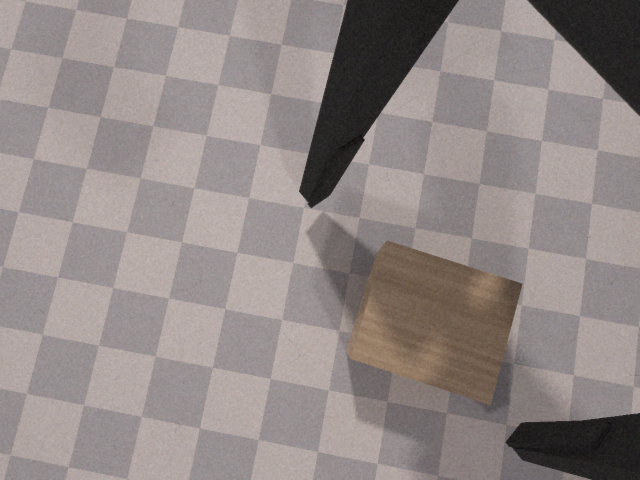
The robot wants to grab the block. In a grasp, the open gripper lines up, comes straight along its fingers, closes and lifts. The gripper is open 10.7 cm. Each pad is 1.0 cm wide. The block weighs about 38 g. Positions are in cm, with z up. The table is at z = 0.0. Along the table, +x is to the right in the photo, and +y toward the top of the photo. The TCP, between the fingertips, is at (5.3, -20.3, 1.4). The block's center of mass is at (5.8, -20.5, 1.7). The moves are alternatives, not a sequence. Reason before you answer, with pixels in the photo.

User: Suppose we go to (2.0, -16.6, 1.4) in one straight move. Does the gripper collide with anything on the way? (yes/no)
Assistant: Path of the gripper's tip: (413, 312) to (321, 213)
Height above the table: 1.4 cm to 1.4 cm
After 1.9 cm, a finger hits the block at (472, 394).
Answer: yes

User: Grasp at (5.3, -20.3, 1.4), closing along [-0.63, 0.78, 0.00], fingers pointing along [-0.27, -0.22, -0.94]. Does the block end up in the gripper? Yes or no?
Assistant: Open fingertips: (320, 202) and (512, 431)
Their height above the table: 1.4 cm
Way in: clear.
The fingers overlap it by 2.3 cm from their tips.
Width at the pads: 6.0 cm
Once gripped, the pads press on it head-on.
Weight: about 38 g
Center of mass: (426, 320)
The pads can hold that.
Answer: Yes
